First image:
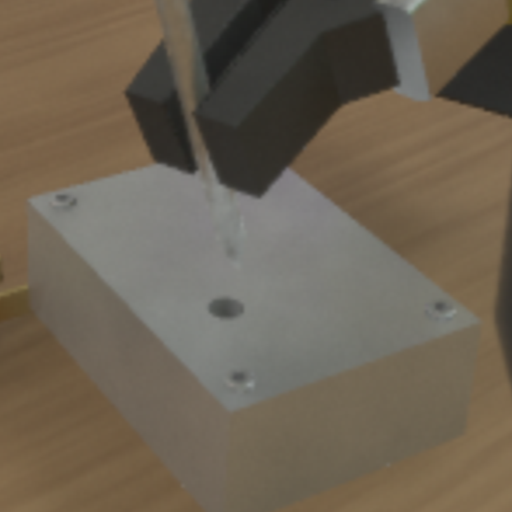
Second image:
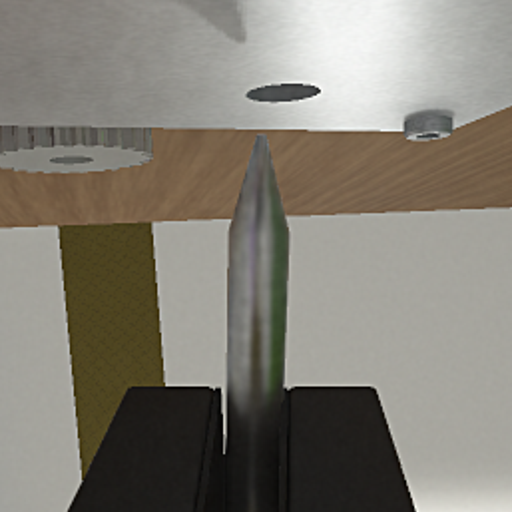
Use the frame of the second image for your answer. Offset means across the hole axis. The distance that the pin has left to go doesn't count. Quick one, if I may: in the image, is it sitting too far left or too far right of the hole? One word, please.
left
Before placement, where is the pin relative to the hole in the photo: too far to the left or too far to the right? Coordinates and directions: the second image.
It's too far to the left.
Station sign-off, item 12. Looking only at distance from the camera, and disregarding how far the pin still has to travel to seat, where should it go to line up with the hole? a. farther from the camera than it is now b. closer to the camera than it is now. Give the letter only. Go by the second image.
a
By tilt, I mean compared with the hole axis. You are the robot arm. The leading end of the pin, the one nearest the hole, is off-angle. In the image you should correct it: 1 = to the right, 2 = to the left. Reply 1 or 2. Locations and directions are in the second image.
2
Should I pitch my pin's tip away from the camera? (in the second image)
Yes.
